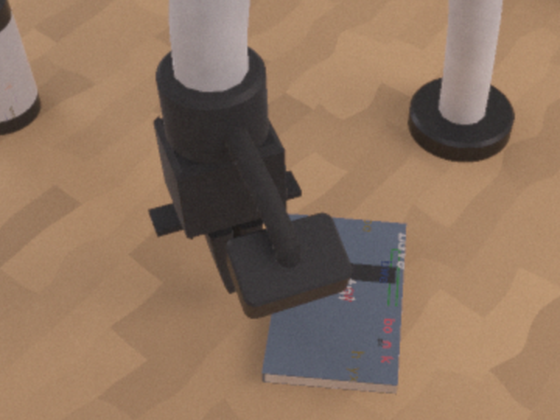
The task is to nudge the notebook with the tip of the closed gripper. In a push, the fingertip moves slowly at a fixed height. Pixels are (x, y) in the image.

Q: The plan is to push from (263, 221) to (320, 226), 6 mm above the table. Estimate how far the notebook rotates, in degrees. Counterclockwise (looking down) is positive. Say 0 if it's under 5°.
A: -18
